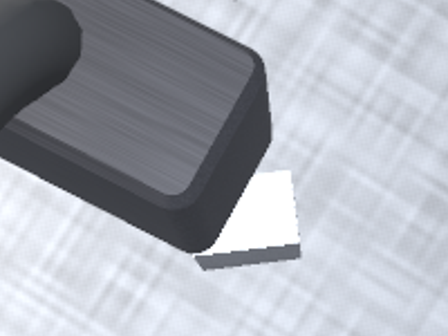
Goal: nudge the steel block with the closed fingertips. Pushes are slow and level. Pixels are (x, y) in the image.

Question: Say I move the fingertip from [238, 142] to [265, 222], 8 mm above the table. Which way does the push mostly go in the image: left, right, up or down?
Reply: down

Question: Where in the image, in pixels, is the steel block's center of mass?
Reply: [245, 222]

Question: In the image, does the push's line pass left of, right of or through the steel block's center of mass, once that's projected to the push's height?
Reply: Right of it

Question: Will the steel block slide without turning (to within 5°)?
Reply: No
